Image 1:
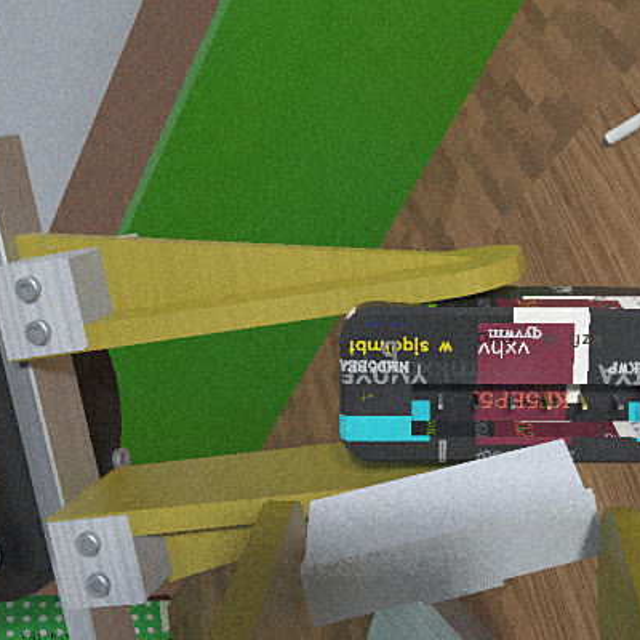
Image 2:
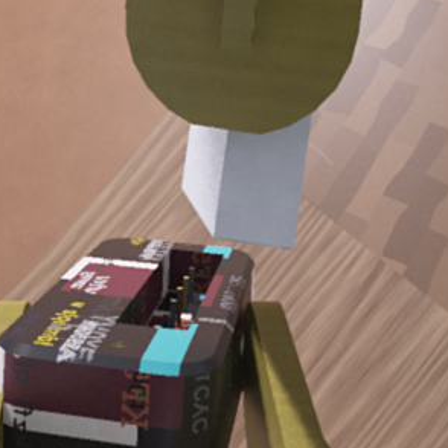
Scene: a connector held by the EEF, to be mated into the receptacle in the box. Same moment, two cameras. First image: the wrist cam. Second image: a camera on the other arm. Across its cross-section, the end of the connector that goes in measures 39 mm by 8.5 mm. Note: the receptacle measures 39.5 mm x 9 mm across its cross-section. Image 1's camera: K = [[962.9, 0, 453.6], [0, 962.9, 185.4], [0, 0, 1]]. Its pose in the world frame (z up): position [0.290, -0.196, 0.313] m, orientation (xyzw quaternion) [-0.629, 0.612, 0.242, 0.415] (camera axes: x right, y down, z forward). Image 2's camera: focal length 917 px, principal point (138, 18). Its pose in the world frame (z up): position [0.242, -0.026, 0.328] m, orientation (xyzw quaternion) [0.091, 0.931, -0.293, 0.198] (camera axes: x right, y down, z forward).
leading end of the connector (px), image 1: (443, 493)
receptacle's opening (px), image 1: (531, 410)
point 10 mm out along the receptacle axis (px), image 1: (538, 434)
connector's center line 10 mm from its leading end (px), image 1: (449, 530)
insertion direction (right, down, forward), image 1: [-0.03, -0.13, 0.99]
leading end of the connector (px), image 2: (228, 215)
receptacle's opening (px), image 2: (177, 283)
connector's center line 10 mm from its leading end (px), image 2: (239, 135)
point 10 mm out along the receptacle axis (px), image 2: (180, 212)
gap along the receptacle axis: 13.2 mm
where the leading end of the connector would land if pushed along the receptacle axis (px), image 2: (223, 321)
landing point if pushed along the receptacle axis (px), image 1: (442, 457)
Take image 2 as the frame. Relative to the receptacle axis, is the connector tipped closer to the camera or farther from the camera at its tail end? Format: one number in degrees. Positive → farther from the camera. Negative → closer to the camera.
3
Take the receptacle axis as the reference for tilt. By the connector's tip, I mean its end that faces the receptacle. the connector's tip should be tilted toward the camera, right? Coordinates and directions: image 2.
no
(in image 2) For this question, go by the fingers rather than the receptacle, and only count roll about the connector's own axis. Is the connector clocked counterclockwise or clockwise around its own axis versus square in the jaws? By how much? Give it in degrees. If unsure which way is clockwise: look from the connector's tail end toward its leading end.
13° counterclockwise
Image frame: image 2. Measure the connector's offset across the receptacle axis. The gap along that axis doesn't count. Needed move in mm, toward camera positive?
-15.6 mm
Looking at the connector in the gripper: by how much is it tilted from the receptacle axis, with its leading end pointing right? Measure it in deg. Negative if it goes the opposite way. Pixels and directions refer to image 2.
-5
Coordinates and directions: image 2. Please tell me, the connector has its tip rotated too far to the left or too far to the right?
Too far to the left.
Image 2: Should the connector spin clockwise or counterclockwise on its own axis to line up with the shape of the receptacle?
clockwise
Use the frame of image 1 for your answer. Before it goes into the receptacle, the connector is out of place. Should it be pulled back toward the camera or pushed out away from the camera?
Pulled back
